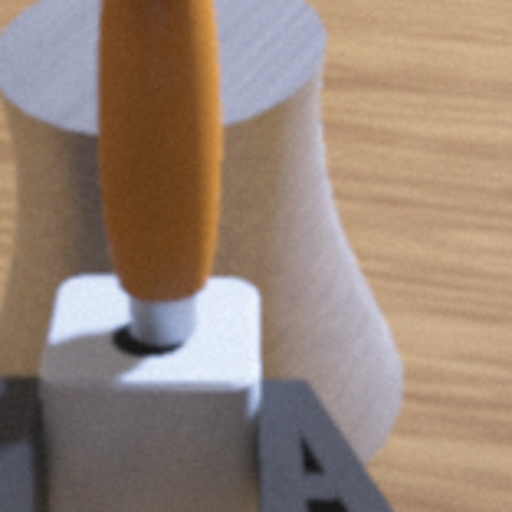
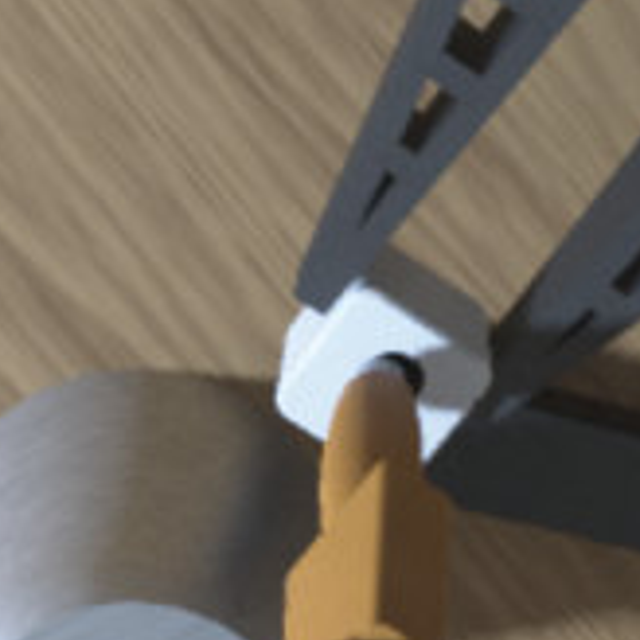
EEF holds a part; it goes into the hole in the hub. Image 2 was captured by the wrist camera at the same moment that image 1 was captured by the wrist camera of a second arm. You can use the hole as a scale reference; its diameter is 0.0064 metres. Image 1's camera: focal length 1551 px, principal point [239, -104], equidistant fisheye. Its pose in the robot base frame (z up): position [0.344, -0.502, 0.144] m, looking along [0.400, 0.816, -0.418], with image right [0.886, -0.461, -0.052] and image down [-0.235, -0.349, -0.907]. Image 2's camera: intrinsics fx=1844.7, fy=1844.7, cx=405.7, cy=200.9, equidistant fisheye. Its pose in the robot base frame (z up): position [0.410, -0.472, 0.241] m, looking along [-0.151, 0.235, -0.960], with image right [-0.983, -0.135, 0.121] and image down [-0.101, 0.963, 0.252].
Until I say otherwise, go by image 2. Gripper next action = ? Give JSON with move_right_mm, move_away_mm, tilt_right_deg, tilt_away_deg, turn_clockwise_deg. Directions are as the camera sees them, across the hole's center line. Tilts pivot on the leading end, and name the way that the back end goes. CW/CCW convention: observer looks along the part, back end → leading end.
{"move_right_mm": 1.7, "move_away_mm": -0.5, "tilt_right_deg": 0, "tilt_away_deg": 0, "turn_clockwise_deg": 0}
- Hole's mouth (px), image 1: [149, 337]
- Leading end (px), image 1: [163, 328]
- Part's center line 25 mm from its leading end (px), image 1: [157, 60]
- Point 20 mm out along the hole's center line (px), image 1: [143, 125]
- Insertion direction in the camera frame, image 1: [0.00, 0.96, 0.27]
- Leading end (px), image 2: [378, 382]
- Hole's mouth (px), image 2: [394, 378]
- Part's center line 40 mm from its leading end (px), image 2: [367, 580]
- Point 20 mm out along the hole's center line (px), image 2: [391, 467]
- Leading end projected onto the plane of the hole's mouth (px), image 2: [378, 382]
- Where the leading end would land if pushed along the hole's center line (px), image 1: [163, 329]
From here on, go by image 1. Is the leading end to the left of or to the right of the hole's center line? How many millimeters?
Right, 1.3 mm
